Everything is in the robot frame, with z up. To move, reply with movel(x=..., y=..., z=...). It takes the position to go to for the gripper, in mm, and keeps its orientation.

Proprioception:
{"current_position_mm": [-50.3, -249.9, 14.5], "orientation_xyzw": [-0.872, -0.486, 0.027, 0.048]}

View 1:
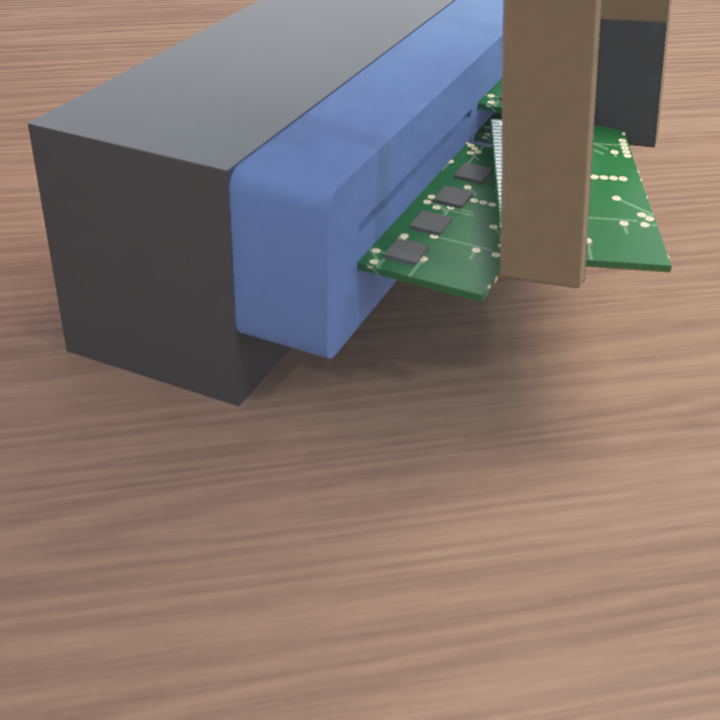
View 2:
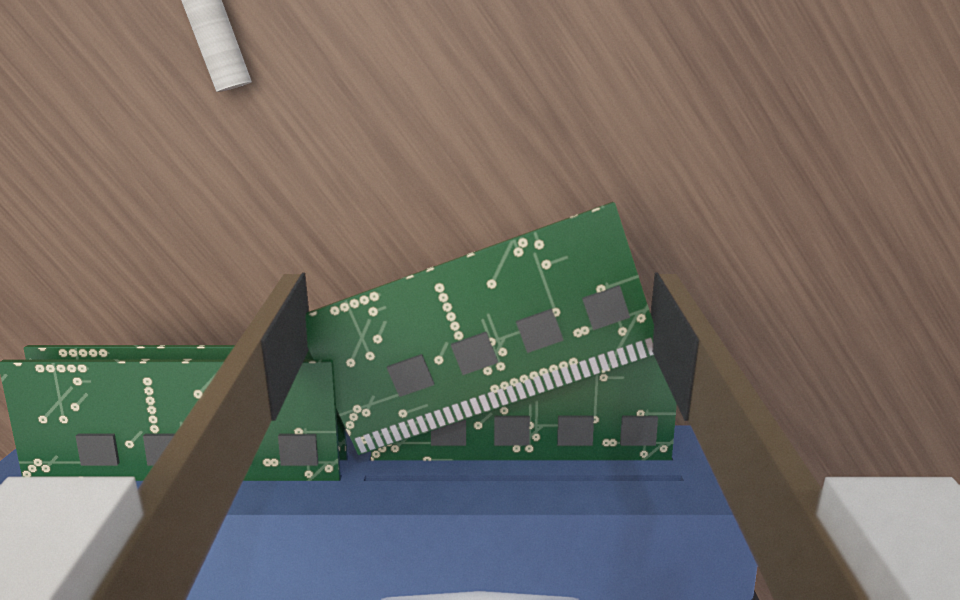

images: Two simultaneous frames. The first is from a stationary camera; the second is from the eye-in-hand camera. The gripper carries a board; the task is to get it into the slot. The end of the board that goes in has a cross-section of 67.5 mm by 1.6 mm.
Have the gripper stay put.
movel(x=-50.3, y=-249.9, z=14.5)
